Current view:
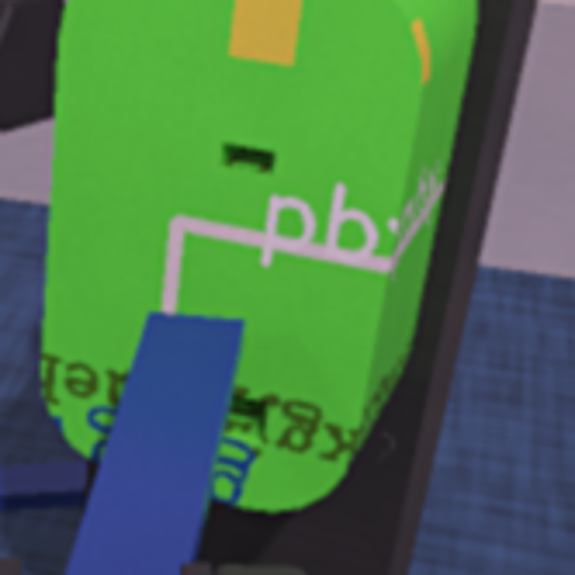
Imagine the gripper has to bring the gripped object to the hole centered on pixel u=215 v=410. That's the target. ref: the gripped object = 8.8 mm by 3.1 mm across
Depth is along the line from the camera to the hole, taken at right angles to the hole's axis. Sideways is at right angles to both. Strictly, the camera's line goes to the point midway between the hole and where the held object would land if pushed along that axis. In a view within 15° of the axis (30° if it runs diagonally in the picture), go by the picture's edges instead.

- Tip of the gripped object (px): (196, 329)
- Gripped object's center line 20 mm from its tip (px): (160, 462)
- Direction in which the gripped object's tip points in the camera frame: [0.24, -0.64, 0.72]
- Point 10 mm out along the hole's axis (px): (181, 455)
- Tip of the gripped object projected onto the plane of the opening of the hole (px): (226, 294)
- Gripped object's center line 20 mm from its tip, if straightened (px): (114, 424)
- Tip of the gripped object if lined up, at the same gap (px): (186, 449)
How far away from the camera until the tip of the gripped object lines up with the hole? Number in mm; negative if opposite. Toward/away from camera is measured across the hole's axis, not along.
+11.0
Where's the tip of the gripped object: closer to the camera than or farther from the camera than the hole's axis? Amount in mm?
11.0 mm closer
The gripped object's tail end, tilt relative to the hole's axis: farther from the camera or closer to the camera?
Farther
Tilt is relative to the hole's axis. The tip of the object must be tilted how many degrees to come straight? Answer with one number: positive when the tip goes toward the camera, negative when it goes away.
-2°
